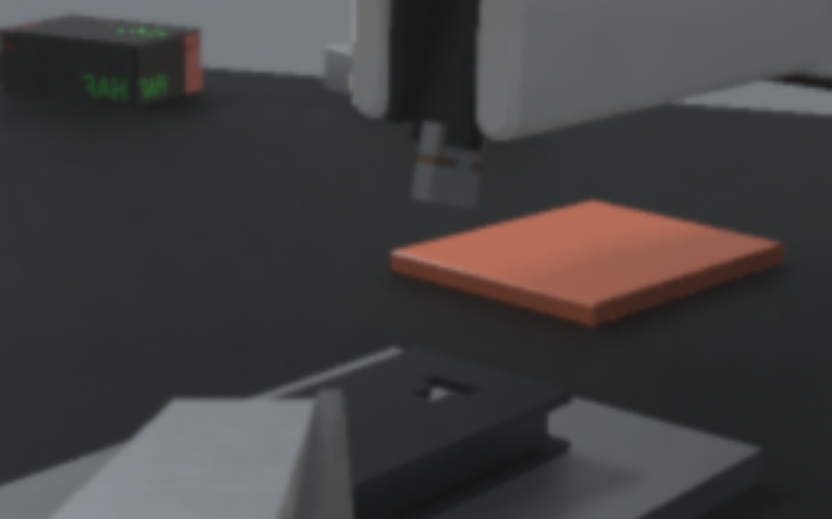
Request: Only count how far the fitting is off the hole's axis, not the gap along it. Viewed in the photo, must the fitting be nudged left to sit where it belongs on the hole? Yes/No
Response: No
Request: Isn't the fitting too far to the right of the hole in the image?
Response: No
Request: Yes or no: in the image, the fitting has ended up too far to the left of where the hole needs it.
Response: Yes
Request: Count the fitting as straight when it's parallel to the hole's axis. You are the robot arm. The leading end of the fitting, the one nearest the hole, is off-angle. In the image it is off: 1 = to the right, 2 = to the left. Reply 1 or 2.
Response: 2
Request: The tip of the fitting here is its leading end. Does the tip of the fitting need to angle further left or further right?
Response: Further right
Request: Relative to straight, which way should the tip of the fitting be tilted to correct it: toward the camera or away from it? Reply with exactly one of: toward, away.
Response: away
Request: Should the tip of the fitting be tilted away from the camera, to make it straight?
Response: Yes
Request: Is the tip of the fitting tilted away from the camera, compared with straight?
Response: No
